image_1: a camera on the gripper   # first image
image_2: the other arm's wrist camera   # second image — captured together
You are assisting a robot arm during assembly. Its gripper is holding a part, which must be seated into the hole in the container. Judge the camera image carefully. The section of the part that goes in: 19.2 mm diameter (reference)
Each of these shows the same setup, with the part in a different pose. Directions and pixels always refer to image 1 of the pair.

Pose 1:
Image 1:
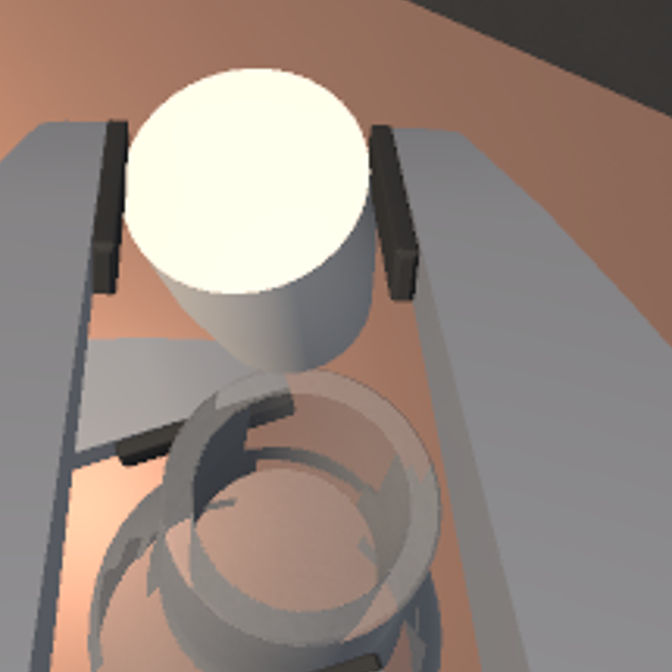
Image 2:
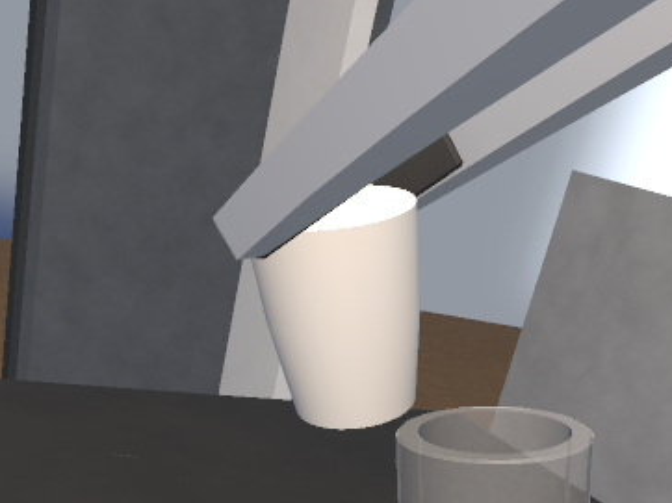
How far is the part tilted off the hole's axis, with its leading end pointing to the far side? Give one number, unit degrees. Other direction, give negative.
+3
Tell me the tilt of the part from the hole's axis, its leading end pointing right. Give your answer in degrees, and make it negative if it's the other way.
+12
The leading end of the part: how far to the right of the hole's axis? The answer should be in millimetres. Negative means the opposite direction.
-5.2
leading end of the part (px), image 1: [288, 294]

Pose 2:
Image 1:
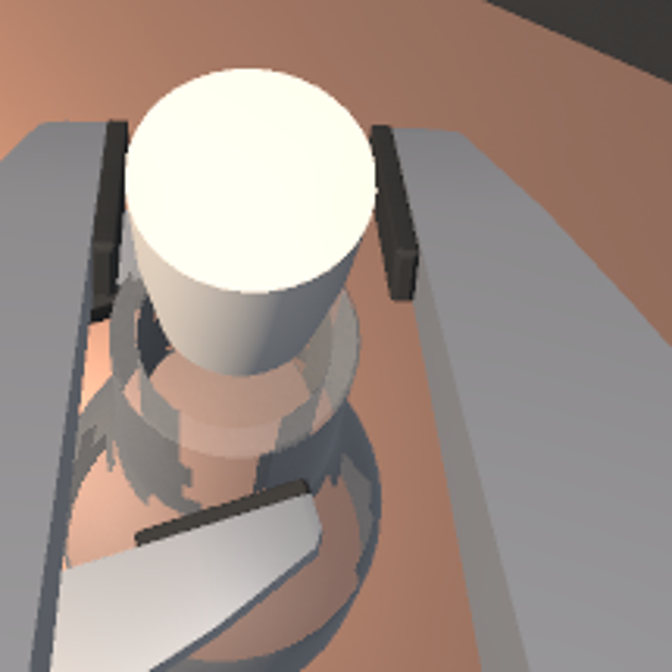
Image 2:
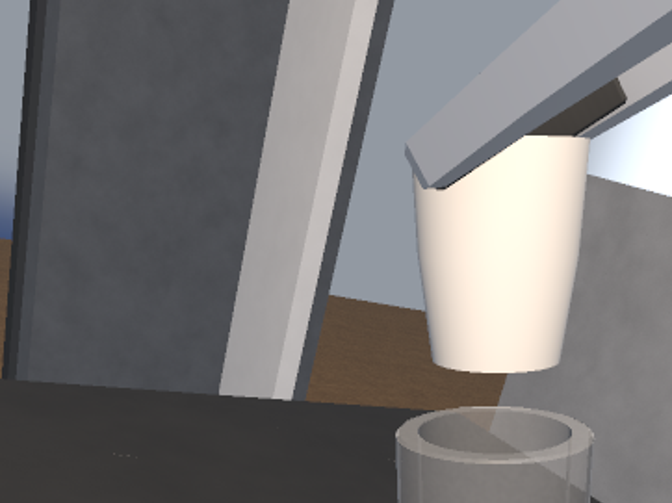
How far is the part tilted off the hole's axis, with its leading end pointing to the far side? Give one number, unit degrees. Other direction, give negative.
0
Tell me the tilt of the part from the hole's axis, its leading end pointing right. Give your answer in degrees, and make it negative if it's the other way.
0
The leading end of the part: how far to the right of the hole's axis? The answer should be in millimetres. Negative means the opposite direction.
0.0
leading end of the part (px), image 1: [238, 297]
